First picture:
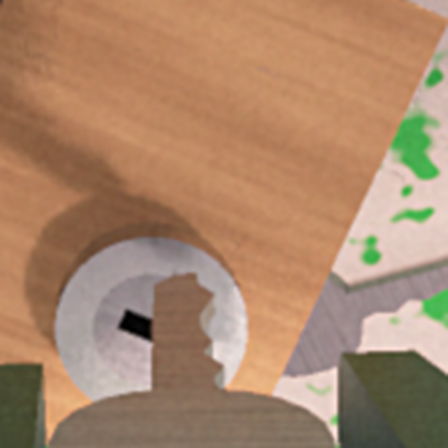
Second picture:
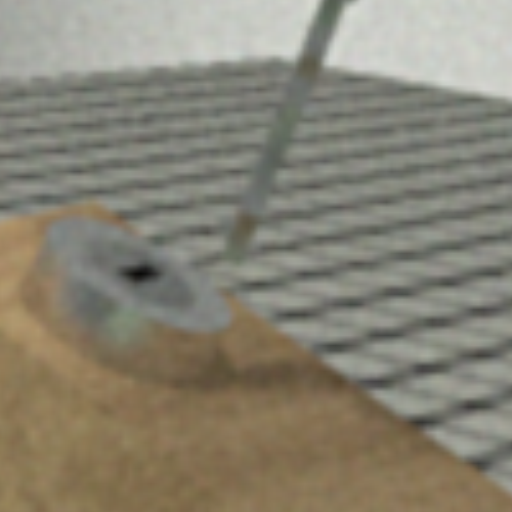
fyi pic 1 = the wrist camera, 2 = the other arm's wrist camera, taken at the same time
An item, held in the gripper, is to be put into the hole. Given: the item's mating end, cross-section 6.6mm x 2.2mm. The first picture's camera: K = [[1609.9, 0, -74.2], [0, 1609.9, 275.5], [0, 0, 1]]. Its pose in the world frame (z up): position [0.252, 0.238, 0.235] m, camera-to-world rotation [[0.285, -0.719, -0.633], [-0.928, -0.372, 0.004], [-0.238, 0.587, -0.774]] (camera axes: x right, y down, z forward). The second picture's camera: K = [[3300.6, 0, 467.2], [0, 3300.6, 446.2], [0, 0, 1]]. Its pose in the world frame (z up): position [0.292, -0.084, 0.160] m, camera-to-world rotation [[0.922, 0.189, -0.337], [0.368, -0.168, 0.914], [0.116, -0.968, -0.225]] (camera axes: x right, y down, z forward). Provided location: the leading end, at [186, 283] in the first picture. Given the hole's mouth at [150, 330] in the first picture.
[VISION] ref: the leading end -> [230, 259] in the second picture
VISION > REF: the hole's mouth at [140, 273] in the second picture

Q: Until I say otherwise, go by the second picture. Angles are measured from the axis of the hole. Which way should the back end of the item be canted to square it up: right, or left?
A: It should be canted right.
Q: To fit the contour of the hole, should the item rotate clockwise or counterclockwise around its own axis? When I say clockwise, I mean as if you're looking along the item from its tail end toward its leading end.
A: Clockwise
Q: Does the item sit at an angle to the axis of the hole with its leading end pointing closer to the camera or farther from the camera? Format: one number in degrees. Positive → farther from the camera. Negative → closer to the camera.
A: -2.1
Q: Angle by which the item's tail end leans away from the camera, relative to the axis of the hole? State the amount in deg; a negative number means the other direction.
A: 2.1
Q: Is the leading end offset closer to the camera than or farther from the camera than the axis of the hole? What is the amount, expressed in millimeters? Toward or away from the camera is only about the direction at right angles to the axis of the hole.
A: 3 mm closer
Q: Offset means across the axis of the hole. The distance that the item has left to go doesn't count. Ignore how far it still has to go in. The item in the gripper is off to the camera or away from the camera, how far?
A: To the camera, 3 mm.
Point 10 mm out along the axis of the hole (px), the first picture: [153, 357]
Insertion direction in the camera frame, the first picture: [0.10, -0.25, 0.96]
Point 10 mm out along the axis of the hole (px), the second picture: [184, 191]
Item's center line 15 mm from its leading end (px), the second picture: [284, 124]
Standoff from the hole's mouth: 7 mm
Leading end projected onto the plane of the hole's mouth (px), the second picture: [199, 316]
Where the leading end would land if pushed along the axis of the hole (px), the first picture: [183, 266]
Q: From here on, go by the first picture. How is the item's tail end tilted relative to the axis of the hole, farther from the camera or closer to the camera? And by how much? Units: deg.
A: 5.9 degrees farther
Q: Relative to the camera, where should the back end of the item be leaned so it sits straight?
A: Toward the camera
